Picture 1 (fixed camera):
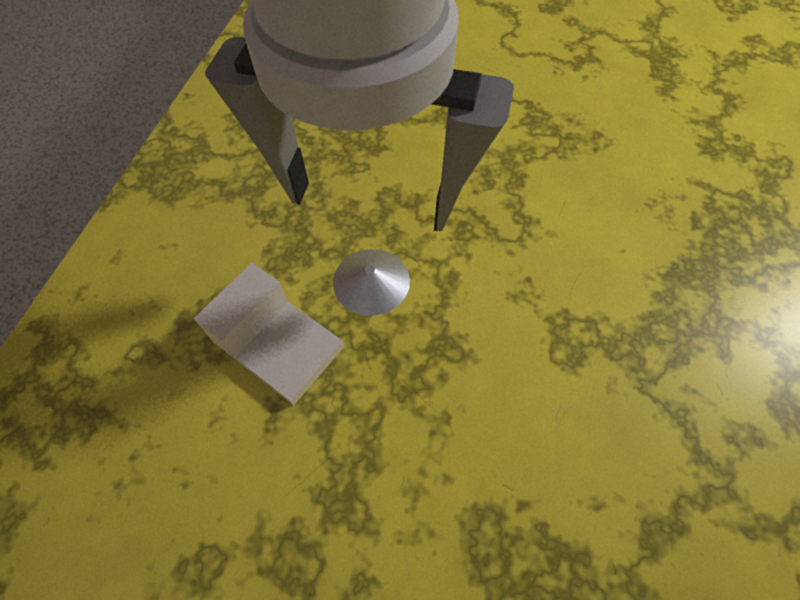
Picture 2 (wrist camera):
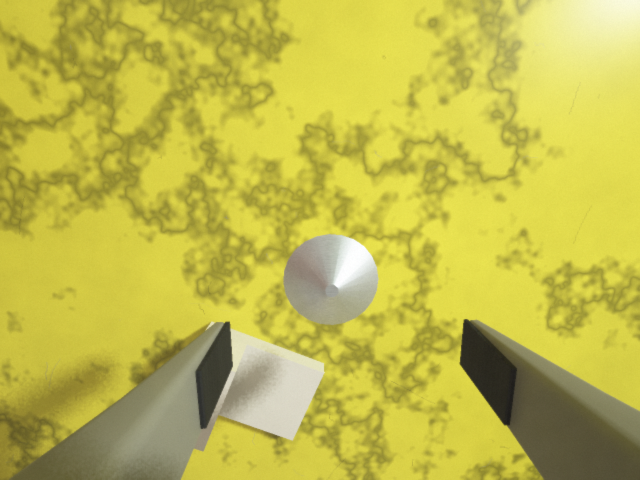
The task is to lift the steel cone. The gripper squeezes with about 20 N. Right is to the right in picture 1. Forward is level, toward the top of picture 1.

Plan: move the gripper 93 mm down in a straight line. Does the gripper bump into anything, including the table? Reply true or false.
true
